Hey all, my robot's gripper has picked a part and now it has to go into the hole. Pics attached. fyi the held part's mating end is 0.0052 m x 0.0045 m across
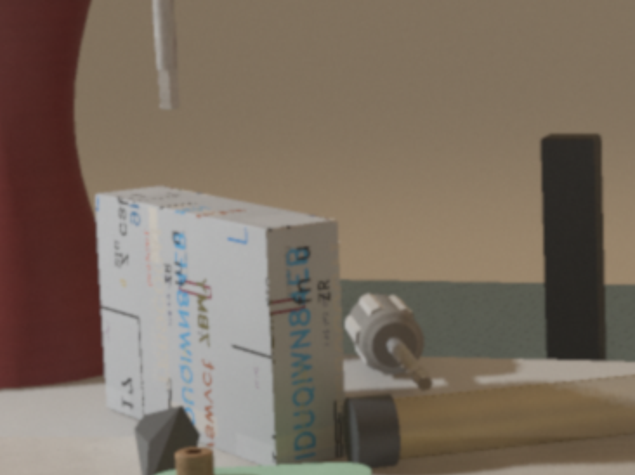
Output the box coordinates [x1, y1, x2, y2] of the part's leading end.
[160, 105, 179, 109]
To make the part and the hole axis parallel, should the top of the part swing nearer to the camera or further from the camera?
further
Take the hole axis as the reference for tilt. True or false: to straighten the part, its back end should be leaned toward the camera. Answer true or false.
false
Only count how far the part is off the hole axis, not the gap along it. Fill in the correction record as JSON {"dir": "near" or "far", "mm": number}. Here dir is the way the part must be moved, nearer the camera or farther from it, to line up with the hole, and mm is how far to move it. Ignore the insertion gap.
{"dir": "near", "mm": 6.5}
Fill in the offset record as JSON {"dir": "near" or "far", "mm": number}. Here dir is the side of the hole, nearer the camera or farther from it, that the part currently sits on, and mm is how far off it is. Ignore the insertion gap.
{"dir": "far", "mm": 6.5}
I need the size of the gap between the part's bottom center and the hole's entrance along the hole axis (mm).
85.4
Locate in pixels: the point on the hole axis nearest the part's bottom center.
(177,110)
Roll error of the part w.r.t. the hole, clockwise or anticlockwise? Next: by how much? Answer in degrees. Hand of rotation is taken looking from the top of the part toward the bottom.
Hard to tell from this view: probably between 37° clockwise and 1° anticlockwise. A closer look or another angle would help.
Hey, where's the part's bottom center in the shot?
(170,107)
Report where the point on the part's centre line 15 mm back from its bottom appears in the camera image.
(166,47)
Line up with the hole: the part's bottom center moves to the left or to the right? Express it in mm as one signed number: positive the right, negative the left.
1.7
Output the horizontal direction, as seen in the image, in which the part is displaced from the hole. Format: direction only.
left
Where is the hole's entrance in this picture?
(194,451)
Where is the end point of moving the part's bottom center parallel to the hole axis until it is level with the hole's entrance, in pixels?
(187,445)
